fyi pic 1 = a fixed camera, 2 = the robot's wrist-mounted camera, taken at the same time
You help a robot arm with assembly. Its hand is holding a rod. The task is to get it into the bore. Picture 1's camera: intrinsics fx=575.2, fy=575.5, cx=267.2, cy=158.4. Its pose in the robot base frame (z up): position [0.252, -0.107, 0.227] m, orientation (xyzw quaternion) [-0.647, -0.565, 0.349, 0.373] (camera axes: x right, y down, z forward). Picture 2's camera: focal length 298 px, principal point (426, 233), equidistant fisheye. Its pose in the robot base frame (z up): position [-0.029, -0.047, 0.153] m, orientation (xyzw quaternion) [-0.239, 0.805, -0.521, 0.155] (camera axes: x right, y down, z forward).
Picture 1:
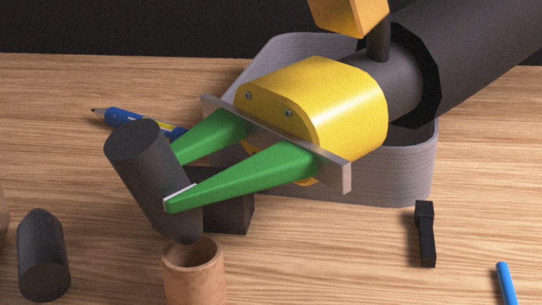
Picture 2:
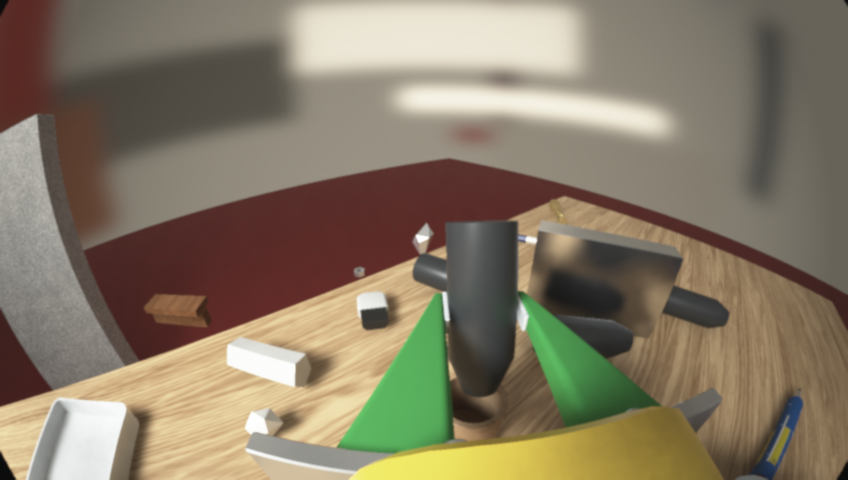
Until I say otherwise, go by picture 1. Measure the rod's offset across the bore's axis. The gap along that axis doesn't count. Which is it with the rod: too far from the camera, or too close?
Too far from the camera, 2.5 mm.

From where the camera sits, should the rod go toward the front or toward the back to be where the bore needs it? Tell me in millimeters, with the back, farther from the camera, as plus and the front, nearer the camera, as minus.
-2.5 mm

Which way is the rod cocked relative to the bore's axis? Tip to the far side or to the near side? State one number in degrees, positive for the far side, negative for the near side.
12

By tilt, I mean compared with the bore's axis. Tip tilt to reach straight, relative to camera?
12° toward the camera.
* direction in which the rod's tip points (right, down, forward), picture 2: [0.03, 1.00, 0.06]
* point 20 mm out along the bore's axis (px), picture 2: (477, 370)
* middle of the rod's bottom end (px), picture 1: (189, 233)

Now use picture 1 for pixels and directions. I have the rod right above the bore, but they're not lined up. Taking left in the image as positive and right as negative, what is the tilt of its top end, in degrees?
17°
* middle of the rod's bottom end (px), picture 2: (479, 387)
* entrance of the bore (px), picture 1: (191, 250)
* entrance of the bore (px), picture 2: (472, 397)
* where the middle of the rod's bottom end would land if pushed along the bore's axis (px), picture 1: (191, 247)
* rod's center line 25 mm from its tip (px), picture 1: (171, 203)
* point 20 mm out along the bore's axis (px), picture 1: (187, 220)
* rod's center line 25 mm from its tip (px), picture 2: (481, 336)
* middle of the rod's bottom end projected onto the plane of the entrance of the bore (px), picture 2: (477, 399)

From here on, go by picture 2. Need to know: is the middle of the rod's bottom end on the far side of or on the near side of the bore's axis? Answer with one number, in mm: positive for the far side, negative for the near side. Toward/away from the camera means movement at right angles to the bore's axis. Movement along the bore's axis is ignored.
-0.7
